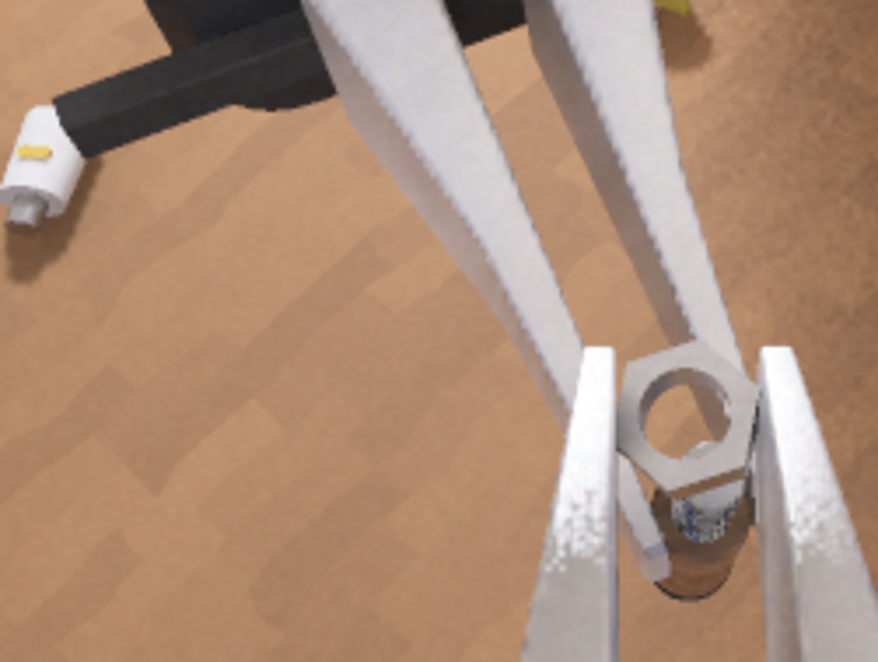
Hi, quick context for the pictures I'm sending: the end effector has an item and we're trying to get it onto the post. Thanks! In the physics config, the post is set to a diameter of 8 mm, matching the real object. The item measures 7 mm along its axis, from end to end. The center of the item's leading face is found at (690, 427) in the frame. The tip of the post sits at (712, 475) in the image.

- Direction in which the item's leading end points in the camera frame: [0.12, 0.28, 0.95]
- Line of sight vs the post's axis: 9.8°
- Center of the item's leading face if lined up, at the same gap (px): (726, 426)
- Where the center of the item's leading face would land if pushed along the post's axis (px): (681, 476)
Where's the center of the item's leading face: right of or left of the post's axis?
Left
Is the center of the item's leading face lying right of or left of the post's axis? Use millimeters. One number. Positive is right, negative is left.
-3.5
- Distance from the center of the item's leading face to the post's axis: 3.5 mm
